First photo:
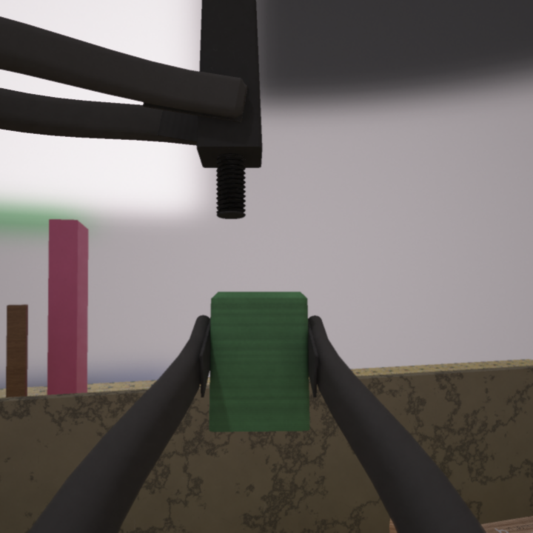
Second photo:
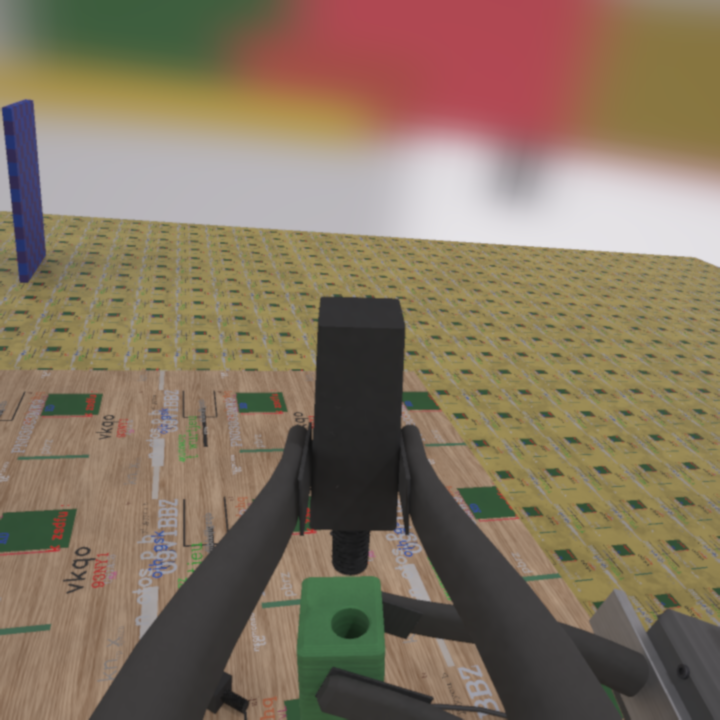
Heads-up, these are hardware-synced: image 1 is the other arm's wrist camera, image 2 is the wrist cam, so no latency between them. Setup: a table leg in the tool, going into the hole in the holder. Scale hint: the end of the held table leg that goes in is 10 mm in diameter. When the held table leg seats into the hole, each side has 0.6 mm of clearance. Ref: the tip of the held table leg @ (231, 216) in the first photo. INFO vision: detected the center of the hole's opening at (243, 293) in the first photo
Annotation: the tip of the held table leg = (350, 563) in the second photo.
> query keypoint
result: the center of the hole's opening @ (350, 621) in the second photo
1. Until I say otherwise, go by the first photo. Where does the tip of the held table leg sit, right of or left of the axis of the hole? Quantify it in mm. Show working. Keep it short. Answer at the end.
Tip at (231, 216), hole at (243, 293)
Gap along the axis ≈ 25.9 mm
Pushed straight in, it lands at (230, 293)
Its miss has a component of 13.0 px left
Scale that way ≈ 3.09 px/mm
Offset = 13.0 / 3.09 = 4.2 mm
Answer: Left, 4.2 mm

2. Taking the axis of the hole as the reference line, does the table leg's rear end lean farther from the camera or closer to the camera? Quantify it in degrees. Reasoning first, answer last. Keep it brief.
Tip at (231, 216)
50 mm back along its center line: (230, 73)
If it were straight, that would be at (232, 76)
The difference has a component of 3.1 px closer to the camera
At about 1.61 px/mm, that's 3.1 / 1.61 = 1.9 mm
Its rear end leans asin(1.9 / 50) = 2° that way, so its tip points farther from the camera
Answer: Closer, 2°

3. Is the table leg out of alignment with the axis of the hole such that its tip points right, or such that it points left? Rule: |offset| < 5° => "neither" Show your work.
Tip at (231, 216)
50 mm back along its center line: (230, 73)
If it were straight, that would be at (232, 76)
The difference has a component of 1.7 px left
At about 2.9 px/mm, that's 1.7 / 2.9 = 0.6 mm
Its rear end leans asin(0.6 / 50) = 1° that way, so its tip points right
Answer: neither

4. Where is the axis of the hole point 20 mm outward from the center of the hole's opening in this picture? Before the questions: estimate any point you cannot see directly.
(243, 233)

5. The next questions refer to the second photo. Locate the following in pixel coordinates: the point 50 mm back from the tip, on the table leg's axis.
(357, 397)

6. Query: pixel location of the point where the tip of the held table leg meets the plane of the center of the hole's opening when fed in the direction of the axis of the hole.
(350, 633)

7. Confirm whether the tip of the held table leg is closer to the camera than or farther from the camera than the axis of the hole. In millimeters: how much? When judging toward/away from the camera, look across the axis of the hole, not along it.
Closer, 4.2 mm
